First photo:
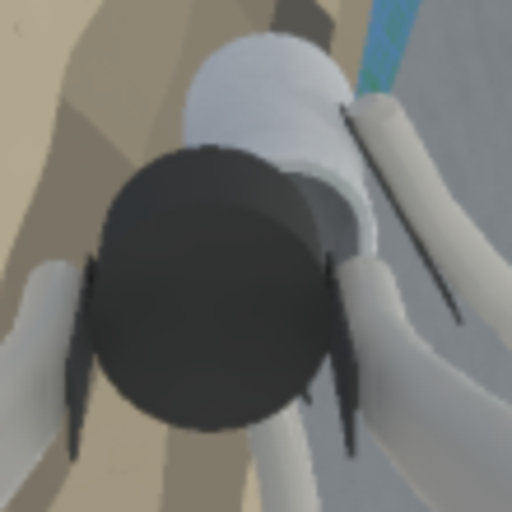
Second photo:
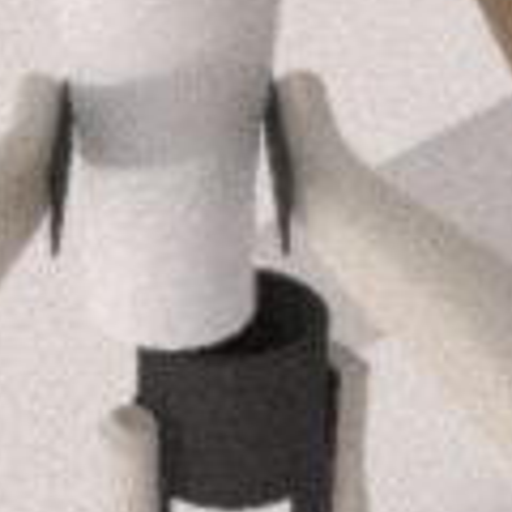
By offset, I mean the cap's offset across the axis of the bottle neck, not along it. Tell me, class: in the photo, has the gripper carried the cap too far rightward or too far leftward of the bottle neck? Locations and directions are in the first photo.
It has carried it too far leftward.

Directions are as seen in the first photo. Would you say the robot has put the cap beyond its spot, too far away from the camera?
No
